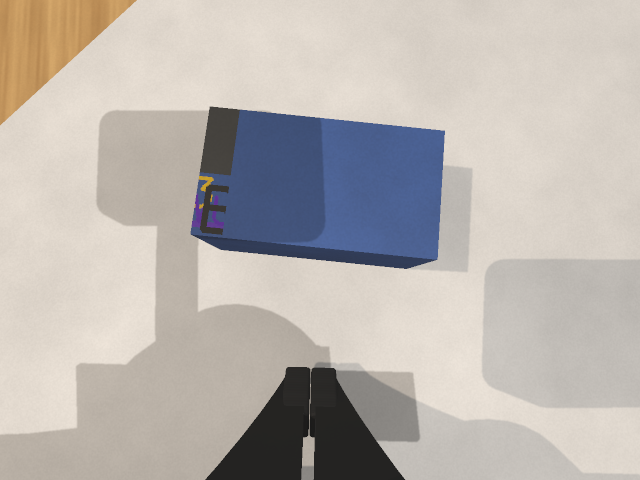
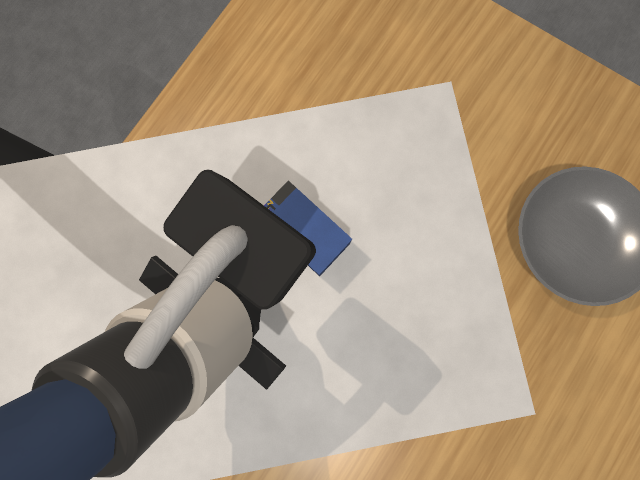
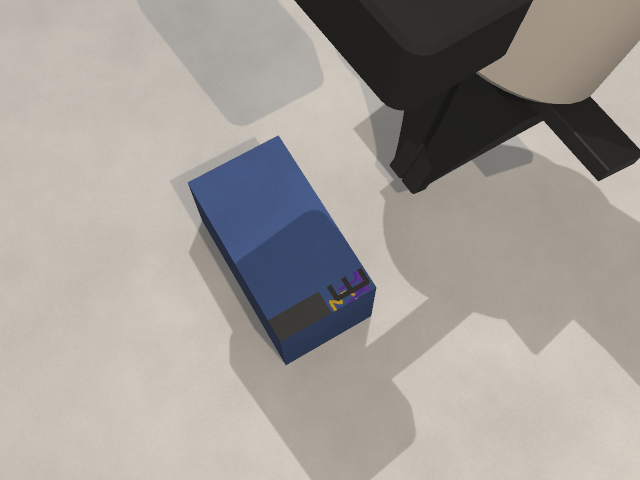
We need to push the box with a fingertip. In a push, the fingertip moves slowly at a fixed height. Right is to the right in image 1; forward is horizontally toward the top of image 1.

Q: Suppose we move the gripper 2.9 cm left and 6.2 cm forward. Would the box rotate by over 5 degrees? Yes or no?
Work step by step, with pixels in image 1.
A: The push goes from [310, 377] to [231, 196].
In image 1, it goes mostly up.
The center of mass is at [319, 197].
The push's line passes left of the center of mass.
Pushing up, left of the center of mass, turns it clockwise.
Answer: Yes
